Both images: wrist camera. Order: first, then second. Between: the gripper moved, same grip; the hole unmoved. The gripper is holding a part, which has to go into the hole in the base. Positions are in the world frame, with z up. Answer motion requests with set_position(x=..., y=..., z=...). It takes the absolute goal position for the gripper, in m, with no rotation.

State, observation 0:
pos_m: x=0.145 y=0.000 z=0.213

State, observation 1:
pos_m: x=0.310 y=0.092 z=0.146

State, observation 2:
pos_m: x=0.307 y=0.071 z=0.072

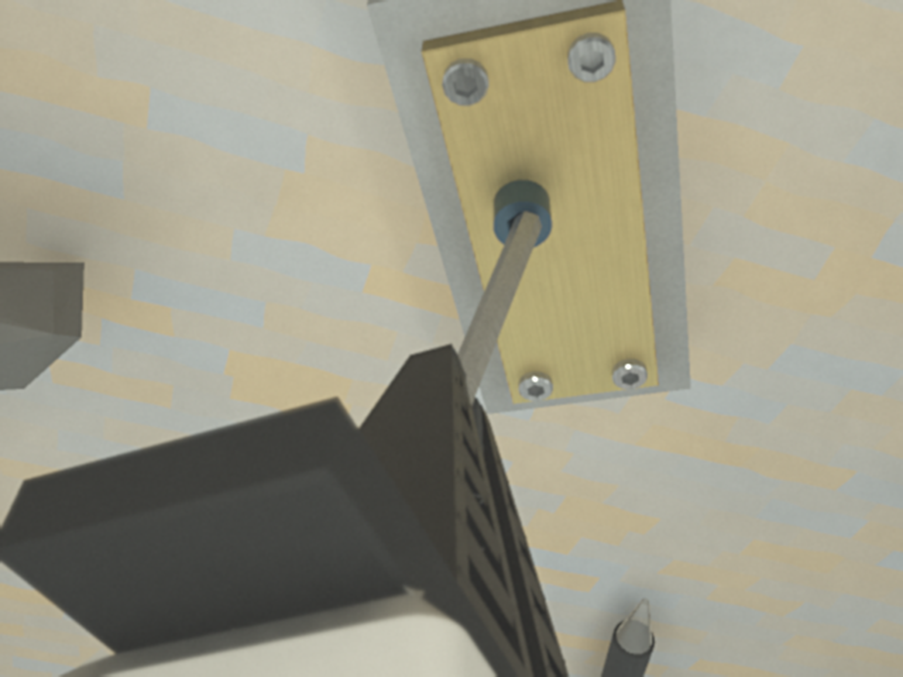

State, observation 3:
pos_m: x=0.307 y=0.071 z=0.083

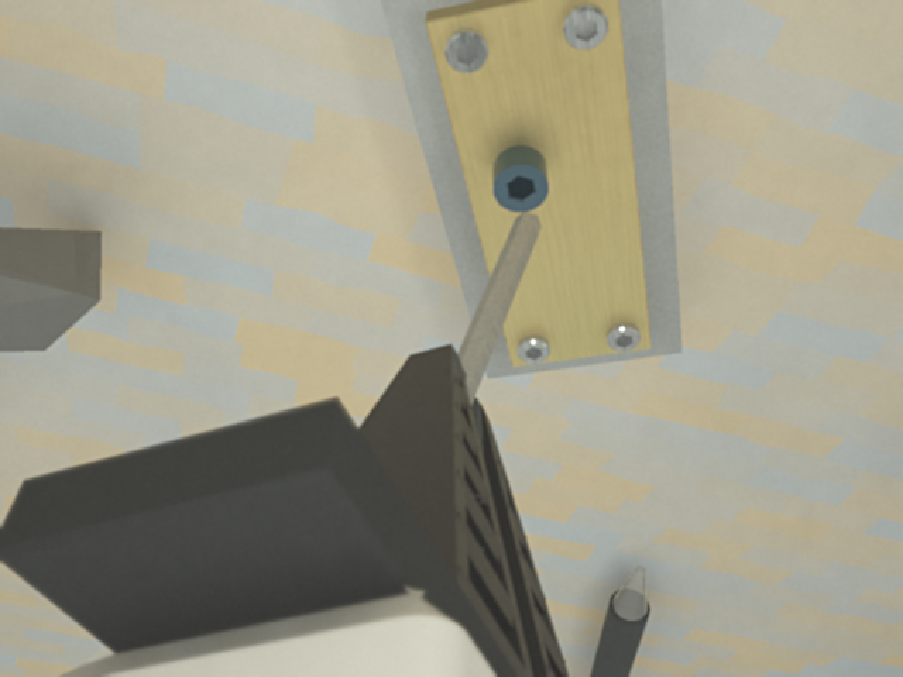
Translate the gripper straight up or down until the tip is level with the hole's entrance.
set_position(x=0.307, y=0.071, z=0.072)
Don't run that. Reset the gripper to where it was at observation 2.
set_position(x=0.307, y=0.071, z=0.072)
